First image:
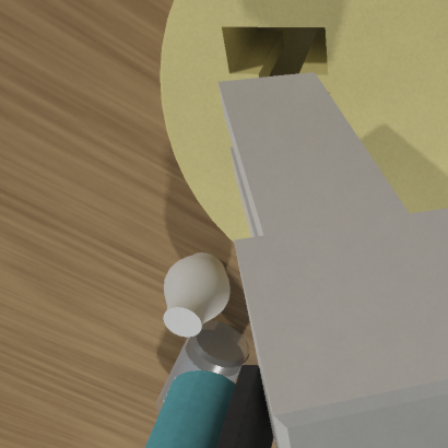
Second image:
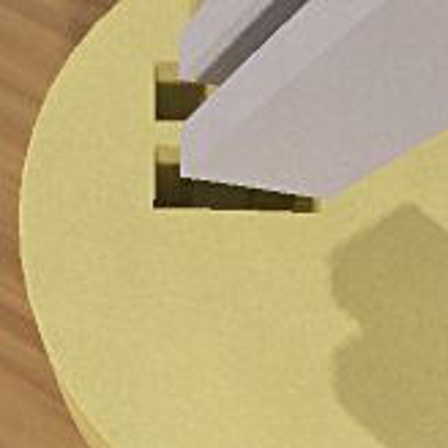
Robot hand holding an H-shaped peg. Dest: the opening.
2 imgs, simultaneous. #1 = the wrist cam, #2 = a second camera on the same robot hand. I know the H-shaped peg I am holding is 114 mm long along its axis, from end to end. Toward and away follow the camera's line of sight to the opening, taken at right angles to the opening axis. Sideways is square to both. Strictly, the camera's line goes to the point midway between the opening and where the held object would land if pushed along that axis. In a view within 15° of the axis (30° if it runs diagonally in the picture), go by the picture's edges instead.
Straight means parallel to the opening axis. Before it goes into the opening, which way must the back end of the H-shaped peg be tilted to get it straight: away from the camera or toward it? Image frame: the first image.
The back end must be tilted 11° away from the camera.
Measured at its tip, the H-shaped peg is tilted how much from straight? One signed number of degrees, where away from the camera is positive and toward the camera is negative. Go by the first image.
+11°
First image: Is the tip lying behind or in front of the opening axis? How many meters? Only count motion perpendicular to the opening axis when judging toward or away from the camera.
Behind, 0.003 m
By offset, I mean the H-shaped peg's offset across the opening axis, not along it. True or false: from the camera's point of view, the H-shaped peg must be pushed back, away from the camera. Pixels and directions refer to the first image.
False
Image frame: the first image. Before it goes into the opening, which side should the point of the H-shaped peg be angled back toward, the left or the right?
It should be angled back toward the right.
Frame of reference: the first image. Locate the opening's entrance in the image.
[279, 83]
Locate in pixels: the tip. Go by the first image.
[272, 125]
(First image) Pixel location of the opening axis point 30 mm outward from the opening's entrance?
[257, 129]
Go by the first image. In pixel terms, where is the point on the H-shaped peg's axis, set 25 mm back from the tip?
[291, 167]
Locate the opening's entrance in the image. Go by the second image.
[236, 134]
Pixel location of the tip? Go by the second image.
[252, 117]
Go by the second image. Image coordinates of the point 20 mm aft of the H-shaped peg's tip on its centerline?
[320, 59]
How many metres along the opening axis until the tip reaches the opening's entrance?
0.017 m
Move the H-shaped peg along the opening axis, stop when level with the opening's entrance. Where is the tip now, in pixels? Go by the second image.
[240, 159]
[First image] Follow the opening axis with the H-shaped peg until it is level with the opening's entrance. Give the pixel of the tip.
[283, 100]
